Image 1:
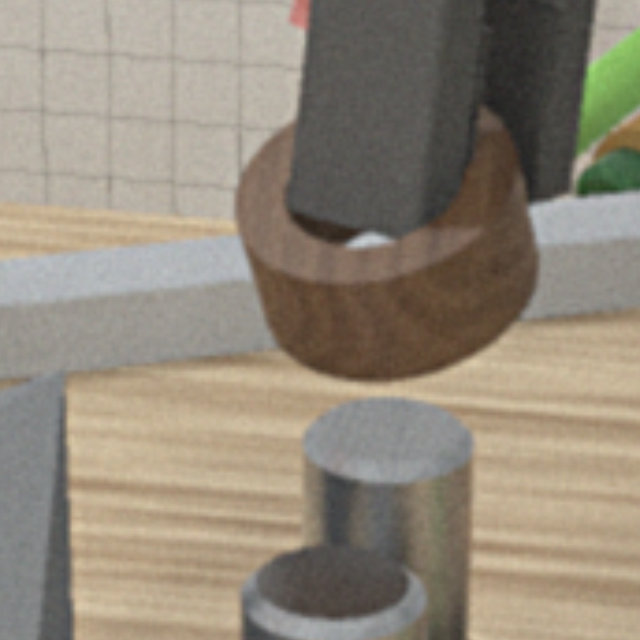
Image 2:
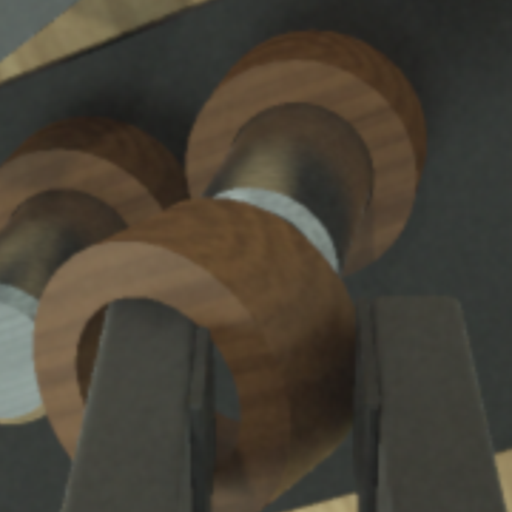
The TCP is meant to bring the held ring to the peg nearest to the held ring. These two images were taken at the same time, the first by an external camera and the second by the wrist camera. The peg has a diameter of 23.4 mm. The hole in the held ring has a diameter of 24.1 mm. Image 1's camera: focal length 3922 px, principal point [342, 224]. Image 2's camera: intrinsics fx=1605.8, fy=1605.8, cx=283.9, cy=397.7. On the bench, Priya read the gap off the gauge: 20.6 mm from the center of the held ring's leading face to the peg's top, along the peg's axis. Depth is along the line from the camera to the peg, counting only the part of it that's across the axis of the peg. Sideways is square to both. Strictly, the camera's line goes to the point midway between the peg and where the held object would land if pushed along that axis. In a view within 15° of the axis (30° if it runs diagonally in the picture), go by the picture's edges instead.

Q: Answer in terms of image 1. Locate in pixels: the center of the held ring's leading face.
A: [401, 284]

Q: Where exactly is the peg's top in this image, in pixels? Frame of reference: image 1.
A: [388, 428]

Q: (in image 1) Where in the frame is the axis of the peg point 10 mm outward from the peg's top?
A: [390, 361]

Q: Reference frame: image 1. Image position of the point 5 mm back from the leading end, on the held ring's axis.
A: [394, 256]

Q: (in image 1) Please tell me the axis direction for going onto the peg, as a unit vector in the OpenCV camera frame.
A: [-0.01, 0.91, 0.41]

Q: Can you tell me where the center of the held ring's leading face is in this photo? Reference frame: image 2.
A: [239, 338]

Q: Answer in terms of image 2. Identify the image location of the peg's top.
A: [252, 273]

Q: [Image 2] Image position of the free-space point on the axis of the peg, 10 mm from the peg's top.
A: [238, 302]

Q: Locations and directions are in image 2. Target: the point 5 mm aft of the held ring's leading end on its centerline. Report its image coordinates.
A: [217, 352]

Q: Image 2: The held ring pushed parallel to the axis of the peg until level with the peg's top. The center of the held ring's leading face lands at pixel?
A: [268, 275]

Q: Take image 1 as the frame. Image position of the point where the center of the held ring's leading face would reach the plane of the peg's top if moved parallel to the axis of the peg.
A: [398, 422]

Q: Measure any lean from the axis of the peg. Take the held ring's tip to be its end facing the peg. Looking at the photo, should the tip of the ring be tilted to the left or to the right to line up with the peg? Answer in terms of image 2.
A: To the left.

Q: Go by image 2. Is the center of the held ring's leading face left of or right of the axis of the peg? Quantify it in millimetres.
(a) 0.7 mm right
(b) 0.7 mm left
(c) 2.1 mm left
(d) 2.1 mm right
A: d

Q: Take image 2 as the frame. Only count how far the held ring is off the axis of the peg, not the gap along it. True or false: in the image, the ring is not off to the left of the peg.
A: True

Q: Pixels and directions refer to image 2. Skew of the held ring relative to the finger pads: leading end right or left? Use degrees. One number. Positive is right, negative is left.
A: 32
